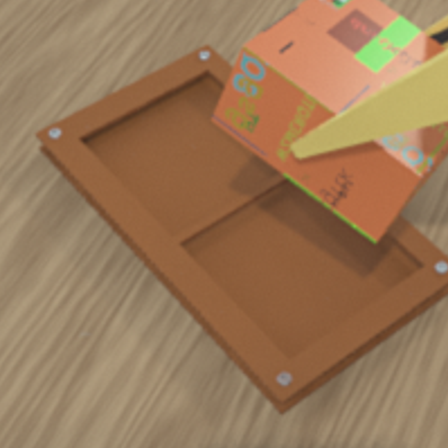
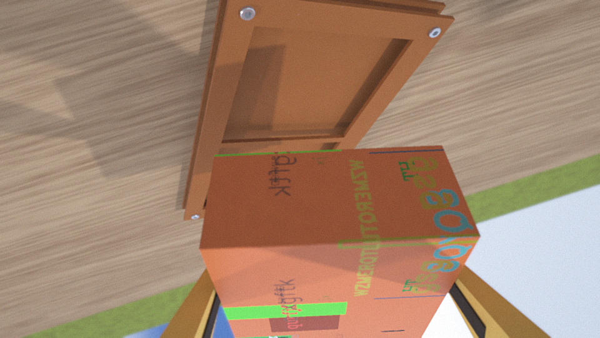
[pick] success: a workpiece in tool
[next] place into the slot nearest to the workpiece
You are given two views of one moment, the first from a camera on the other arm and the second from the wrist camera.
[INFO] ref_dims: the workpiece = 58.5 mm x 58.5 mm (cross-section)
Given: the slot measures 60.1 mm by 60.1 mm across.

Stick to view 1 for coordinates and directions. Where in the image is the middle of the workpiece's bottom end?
(338, 136)

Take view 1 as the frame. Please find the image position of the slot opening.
(301, 254)

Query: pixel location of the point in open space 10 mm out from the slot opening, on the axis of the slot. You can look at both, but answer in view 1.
(302, 236)

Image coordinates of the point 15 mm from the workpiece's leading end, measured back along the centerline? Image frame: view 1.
(359, 100)

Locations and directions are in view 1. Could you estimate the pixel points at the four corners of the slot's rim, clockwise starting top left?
(178, 243), (311, 162), (425, 265), (289, 360)

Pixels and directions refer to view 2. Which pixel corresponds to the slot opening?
(310, 95)

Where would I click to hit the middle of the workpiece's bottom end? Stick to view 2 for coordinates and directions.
(325, 216)

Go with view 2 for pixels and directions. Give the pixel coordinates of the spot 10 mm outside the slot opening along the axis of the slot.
(318, 115)

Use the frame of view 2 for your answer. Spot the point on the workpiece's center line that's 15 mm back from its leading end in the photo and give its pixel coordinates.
(329, 259)

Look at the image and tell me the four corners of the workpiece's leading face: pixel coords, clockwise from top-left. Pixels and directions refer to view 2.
(214, 154), (441, 144), (402, 260), (244, 267)

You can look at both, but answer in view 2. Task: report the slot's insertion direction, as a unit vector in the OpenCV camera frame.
[-0.28, -0.85, 0.44]

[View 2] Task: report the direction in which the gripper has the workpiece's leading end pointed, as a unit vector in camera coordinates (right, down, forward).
[-0.04, -0.73, 0.68]

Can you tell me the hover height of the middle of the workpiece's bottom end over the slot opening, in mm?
51

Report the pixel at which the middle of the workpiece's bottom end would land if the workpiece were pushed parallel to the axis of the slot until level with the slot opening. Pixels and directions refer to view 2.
(283, 92)

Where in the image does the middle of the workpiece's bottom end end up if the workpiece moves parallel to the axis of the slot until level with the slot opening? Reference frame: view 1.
(330, 240)

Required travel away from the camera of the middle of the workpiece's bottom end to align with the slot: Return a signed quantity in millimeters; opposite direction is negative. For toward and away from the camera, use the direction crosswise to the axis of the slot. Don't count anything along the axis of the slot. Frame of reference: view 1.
-7

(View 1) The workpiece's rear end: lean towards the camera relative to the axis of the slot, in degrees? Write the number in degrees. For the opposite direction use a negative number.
-5

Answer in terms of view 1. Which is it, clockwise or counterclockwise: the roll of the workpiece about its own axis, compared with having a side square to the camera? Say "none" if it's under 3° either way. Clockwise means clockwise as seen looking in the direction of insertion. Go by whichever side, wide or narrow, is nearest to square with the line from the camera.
clockwise

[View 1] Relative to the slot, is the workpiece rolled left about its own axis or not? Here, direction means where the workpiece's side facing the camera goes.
no

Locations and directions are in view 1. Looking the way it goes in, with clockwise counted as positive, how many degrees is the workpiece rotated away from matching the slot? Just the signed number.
-19

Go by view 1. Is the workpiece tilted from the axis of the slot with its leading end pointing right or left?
left

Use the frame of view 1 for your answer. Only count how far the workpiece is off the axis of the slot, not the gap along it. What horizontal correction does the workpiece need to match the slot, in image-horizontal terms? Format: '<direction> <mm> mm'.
left 9 mm

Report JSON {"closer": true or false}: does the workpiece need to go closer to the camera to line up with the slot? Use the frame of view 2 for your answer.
{"closer": false}

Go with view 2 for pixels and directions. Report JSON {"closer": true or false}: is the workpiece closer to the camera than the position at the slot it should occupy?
{"closer": true}

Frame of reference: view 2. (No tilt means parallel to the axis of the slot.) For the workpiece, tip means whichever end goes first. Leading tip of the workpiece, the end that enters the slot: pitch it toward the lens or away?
Toward the lens
